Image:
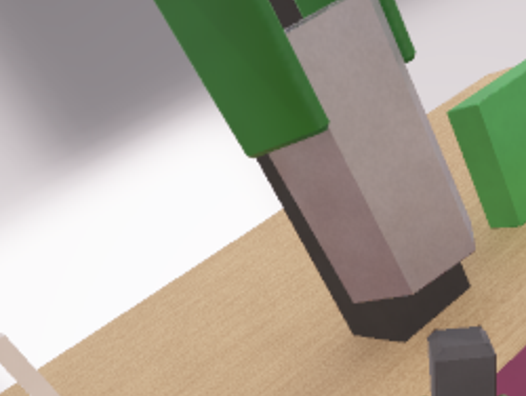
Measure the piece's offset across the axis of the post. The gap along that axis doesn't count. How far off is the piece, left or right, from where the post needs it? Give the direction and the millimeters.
8.8 mm left
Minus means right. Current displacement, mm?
8.8 mm
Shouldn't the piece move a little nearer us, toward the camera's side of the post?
Yes
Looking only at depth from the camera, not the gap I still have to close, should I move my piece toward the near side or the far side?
Toward the near side.
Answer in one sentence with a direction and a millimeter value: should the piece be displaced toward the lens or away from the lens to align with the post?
It should be displaced 12.6 mm toward the lens.
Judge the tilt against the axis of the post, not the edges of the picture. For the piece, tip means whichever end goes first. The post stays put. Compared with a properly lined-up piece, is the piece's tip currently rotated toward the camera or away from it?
The tip is rotated 5° away from the camera.
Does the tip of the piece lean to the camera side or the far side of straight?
It leans to the far side, by 5°.
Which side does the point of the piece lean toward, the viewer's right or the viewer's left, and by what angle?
The viewer's right, 21°
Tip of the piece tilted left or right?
Right
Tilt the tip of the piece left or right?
Left
